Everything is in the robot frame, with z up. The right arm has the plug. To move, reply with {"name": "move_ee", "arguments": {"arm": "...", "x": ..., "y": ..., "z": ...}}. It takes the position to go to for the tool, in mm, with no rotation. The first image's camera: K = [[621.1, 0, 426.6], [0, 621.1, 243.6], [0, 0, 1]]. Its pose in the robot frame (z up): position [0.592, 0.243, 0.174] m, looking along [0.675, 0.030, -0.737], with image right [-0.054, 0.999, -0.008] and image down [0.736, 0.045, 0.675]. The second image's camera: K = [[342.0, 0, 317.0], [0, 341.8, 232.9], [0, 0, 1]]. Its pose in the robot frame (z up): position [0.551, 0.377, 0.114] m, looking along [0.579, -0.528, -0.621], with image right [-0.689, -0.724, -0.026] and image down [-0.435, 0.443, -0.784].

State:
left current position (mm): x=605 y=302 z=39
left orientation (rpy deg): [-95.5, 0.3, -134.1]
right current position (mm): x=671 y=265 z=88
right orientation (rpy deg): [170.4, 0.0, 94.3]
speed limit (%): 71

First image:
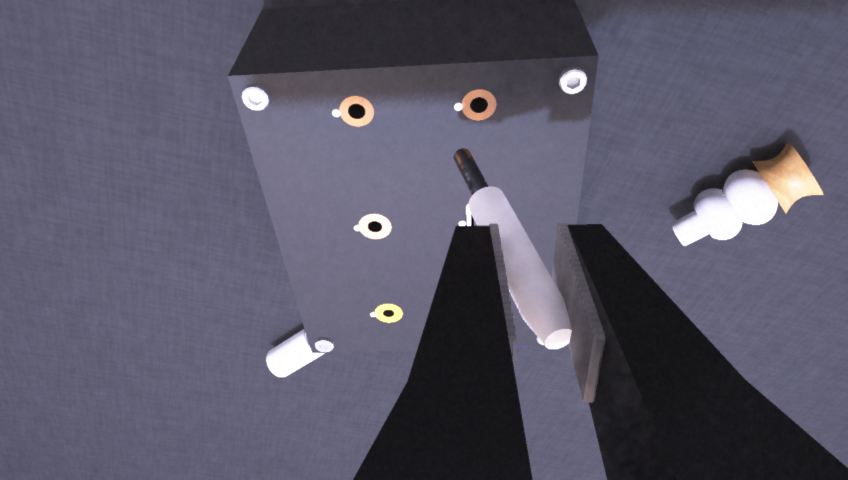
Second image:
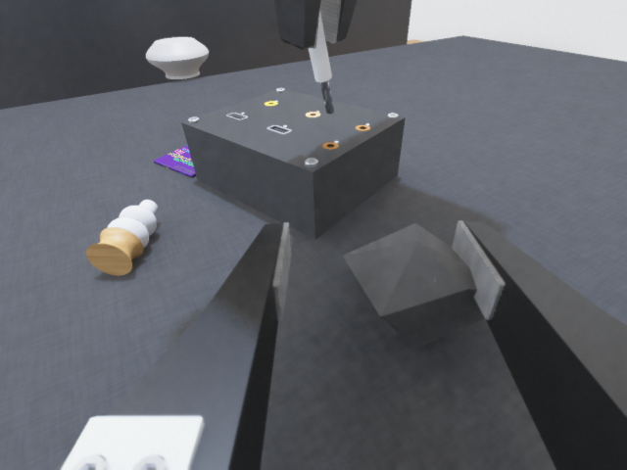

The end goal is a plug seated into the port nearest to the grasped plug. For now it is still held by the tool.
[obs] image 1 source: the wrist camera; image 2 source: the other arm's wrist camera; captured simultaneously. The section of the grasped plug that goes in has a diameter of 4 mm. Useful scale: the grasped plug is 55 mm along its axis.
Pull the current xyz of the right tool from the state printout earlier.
x=671 y=265 z=88
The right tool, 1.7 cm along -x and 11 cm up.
{"name": "move_ee", "arguments": {"arm": "right", "x": 654, "y": 265, "z": 198}}
